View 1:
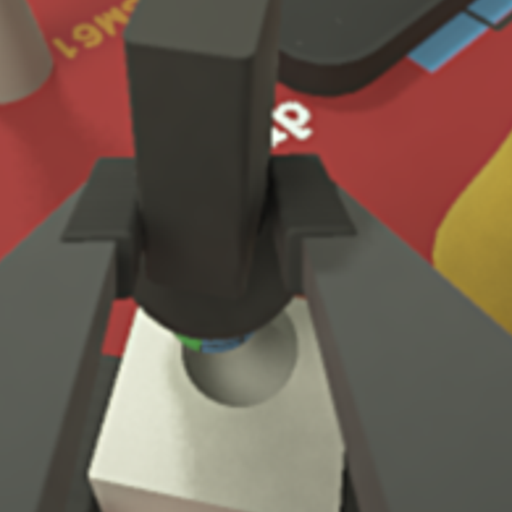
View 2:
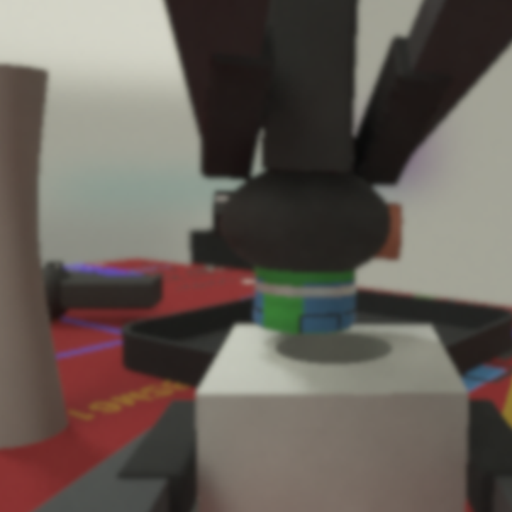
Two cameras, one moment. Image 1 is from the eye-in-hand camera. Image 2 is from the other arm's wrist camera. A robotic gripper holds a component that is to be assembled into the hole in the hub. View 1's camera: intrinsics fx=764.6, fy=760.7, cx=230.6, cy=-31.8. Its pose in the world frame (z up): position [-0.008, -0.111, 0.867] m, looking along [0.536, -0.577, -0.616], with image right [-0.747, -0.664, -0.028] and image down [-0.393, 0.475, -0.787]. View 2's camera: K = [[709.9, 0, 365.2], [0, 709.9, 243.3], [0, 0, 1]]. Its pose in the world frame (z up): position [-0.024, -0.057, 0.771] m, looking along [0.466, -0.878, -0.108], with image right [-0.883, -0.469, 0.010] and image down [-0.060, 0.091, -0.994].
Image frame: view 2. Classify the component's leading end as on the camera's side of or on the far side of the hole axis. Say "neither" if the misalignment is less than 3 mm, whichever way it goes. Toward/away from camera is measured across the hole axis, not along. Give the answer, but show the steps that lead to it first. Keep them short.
View 2: leading end at (304, 324), hole at (334, 347)
View 1: leading end at (213, 305), hole at (239, 344)
Let g be the gap along the axis, d the offset away from view 2's camera, and s the offset to the right in view 2
s ≈ -5.0 mm
In view 2 it looks 3.8 mm out along the axis: 0.96 g + 0.27 d + 0.01 s = 3.8
In view 1 it looks 6.0 mm out along the axis: 0.42 g + 0.89 d - 0.19 s = 6.0
Solving: g = 2.8 mm, d = 4.4 mm
Final answer: Far side
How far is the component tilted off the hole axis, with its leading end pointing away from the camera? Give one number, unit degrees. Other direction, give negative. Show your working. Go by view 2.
If it were straight, the component would be seen about 76° from end-on
It's seen about 80° from end-on
Its rear end leans 80 - 76 = 4° away from the camera, so its leading end points towards the camera
Final answer: -4
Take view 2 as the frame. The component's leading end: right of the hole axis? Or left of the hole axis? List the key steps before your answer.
Leading end at (304, 324), hole at (334, 347)
Gap along the axis ≈ 2.7 mm
Pushed straight in, it lands at (304, 340)
Its miss has a component of 30.1 px left
Scale that way ≈ 6.02 px/mm
Offset = 30.1 / 6.02 = 5.0 mm
Final answer: Left
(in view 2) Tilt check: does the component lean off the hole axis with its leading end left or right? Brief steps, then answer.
Leading end at (304, 324)
50 mm back along its center line: (314, 23)
If it were straight, that would be at (304, 19)
The difference has a component of 9.6 px right
At about 6.19 px/mm, that's 9.6 / 6.19 = 1.6 mm
Its rear end leans asin(1.6 / 50) = 2° that way, so its leading end points left
Final answer: Left
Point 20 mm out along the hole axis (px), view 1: (236, 281)
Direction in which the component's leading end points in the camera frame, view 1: [-0.01, 0.81, 0.59]
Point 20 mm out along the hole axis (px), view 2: (335, 225)
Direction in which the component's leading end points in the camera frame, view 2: [-0.04, 1.00, 0.07]
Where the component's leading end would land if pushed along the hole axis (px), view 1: (214, 313)
